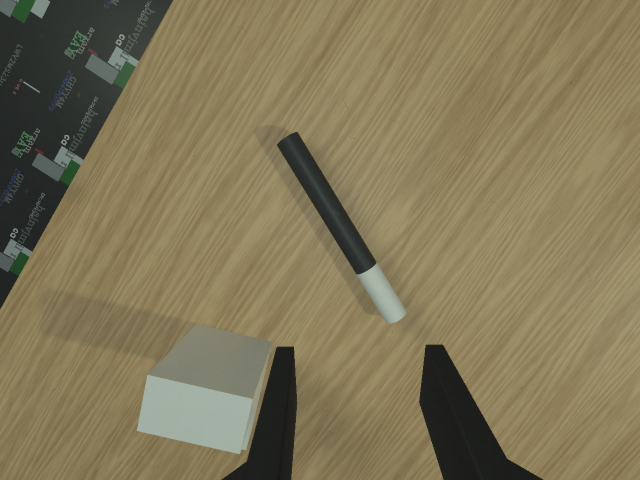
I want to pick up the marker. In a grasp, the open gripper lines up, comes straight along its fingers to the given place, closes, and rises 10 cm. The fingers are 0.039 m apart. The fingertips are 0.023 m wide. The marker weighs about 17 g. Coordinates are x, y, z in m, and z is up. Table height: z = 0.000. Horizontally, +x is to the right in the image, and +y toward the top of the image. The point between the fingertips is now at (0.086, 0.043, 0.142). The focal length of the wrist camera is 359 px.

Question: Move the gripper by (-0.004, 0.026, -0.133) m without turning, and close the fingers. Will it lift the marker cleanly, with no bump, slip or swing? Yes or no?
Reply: No

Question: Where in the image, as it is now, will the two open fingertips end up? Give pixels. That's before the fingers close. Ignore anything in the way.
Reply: (305, 239) and (363, 238)

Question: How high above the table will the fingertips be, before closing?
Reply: 0.009 m
